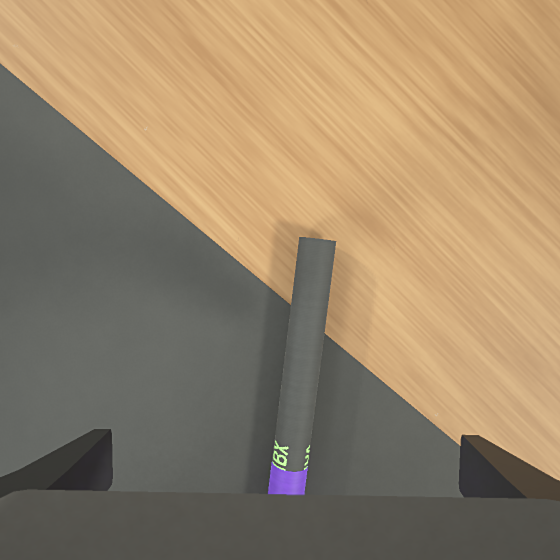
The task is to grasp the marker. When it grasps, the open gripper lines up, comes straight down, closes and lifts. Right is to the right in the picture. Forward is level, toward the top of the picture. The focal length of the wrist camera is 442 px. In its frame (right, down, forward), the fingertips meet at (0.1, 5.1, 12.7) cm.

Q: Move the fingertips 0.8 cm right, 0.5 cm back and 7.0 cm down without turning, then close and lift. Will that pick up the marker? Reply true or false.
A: true
